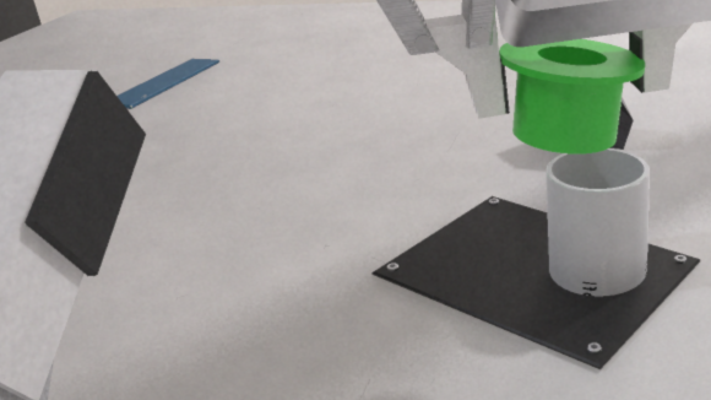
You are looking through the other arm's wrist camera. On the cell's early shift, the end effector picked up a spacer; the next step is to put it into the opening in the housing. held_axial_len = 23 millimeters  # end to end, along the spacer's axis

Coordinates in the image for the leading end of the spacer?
[564, 133]

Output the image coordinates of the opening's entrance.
[597, 168]

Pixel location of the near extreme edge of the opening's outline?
[598, 189]

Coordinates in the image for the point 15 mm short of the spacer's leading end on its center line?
[569, 84]

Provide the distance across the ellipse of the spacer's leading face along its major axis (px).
104

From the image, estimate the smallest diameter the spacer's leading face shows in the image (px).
37

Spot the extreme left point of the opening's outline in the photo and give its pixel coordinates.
[551, 168]

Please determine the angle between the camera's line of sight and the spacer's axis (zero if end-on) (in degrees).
69

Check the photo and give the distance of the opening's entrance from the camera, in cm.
26.5 cm

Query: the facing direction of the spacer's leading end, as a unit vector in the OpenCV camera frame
[-0.08, 0.91, 0.40]

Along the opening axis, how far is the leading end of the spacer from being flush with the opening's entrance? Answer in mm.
26.0 mm

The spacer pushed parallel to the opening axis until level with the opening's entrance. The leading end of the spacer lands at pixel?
[566, 212]

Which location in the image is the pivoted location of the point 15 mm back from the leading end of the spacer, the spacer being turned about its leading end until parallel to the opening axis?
[563, 84]

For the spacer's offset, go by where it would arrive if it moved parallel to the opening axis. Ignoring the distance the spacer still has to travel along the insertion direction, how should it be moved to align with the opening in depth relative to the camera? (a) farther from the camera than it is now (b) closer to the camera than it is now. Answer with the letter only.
a

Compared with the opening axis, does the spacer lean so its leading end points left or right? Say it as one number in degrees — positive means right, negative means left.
-7

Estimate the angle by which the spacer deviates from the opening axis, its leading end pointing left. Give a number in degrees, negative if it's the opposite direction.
7

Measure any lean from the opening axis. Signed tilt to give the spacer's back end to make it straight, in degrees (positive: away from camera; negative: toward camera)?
-2°

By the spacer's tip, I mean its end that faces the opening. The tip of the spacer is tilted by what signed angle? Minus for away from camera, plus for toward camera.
+2°
